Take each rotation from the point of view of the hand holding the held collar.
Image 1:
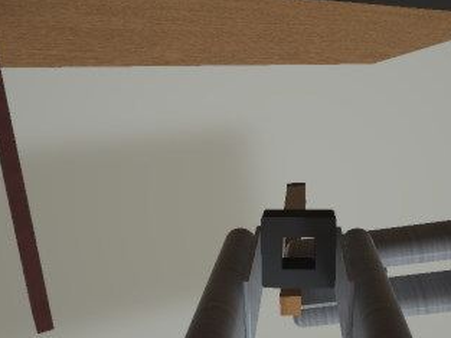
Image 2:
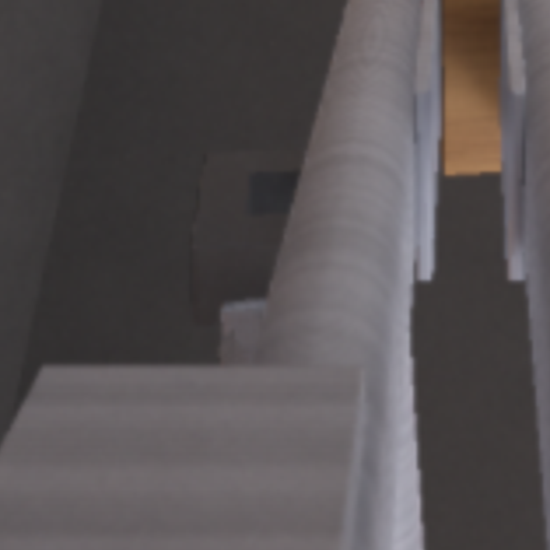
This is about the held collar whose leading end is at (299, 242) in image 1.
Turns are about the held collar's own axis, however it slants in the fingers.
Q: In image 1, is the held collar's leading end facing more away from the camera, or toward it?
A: Away
